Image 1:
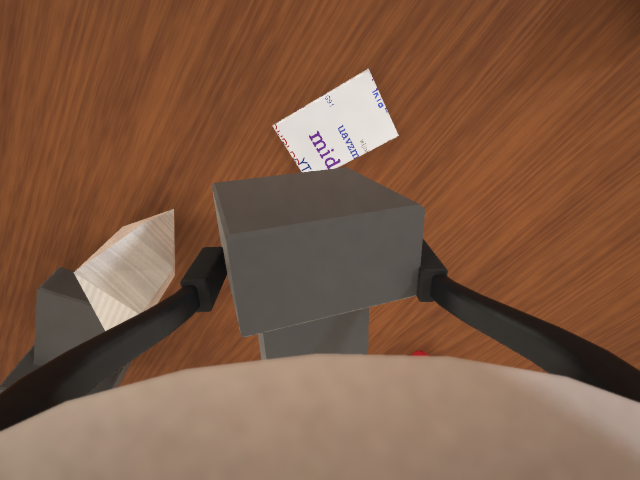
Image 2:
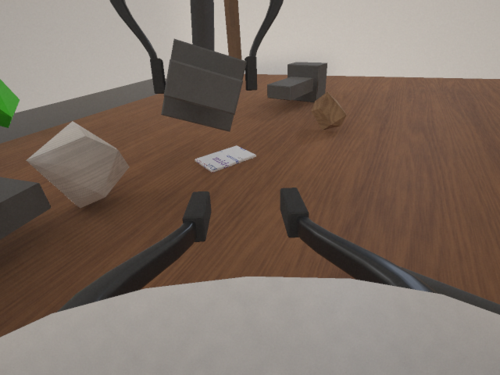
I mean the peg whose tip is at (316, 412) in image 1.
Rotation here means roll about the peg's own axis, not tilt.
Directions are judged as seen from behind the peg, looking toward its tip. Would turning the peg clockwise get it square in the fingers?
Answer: Yes
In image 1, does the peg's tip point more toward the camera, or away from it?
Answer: Away
